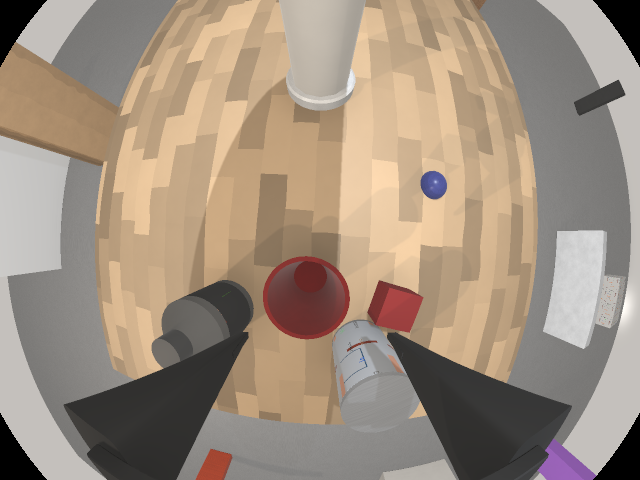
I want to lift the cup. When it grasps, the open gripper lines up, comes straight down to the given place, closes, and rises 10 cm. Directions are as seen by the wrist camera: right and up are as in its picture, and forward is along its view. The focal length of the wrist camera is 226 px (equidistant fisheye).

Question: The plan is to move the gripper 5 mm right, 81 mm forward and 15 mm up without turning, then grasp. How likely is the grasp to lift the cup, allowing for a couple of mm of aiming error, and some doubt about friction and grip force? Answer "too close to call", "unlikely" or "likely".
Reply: too close to call

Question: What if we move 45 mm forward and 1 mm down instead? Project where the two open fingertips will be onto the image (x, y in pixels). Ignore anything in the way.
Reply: (264, 314) and (371, 314)

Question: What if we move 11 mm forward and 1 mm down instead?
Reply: (253, 329) and (382, 329)

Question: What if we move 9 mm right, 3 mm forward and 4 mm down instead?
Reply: (263, 340) and (398, 338)

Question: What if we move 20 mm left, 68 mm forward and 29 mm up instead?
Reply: (248, 274) and (345, 275)

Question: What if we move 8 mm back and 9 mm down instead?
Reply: (246, 351) and (389, 352)

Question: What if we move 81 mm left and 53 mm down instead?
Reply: (165, 378) and (266, 399)

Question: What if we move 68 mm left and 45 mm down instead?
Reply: (175, 373) and (282, 392)

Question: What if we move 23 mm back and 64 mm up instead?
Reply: (229, 231) and (405, 232)
